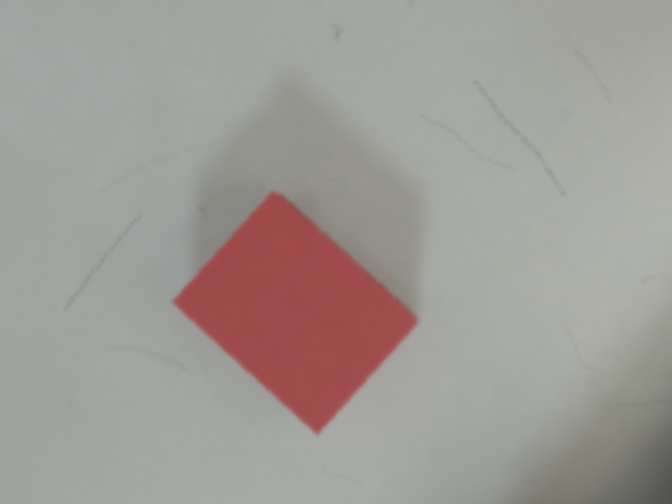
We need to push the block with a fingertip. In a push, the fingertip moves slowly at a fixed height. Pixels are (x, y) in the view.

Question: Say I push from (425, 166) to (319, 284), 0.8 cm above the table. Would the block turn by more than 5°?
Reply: No
